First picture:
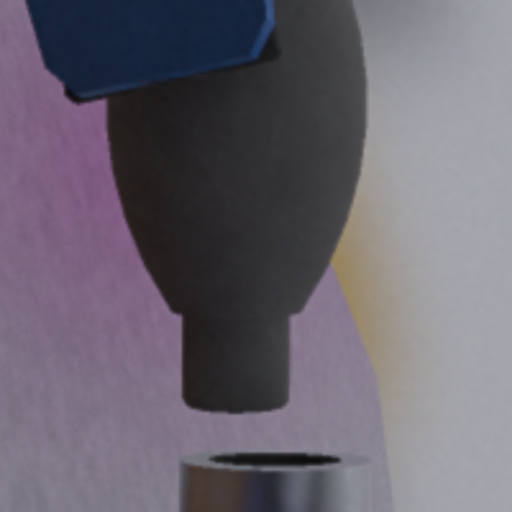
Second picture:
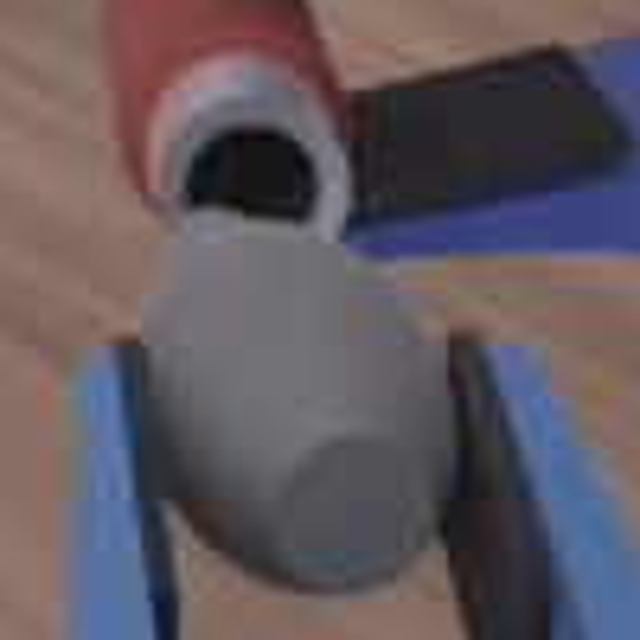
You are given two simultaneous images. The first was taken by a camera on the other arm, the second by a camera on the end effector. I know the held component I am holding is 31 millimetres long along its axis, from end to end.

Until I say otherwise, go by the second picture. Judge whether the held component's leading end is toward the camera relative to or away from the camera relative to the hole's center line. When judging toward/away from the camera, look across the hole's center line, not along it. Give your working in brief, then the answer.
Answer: The second picture: tip at [209, 262], hole at [252, 189]
The first picture: tip at [236, 403], hole at [275, 459]
Let g be the gap along the axis, d the offset away from the second picture's camera, and s the offset to the right in the second picture
s ≈ -3.6 mm
In the second picture it looks 3.2 mm out along the axis: 0.39 g + 0.92 d + 0.02 s = 3.2
In the first picture it looks 3.4 mm out along the axis: 0.99 g - 0.01 d - 0.11 s = 3.4
Solving: g = 3.1 mm, d = 2.3 mm
Answer: Away

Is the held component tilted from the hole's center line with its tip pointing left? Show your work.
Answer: Tip at [209, 262]
30 mm back along its center line: [346, 501]
If it were straight, that would be at [273, 518]
The difference has a component of 74.7 px right
At about 20.51 px/mm, that's 74.7 / 20.51 = 3.6 mm
Its back end leans asin(3.6 / 30) = 7° that way, so its tip points left
Answer: Yes
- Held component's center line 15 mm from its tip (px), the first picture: [236, 162]
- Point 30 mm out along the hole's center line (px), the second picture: [324, 426]
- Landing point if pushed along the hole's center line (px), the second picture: [203, 240]
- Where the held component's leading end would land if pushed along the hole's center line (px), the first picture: [235, 452]

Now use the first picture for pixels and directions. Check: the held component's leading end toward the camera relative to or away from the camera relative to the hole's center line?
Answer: Away

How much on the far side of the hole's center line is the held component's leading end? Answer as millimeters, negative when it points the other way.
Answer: 3.5
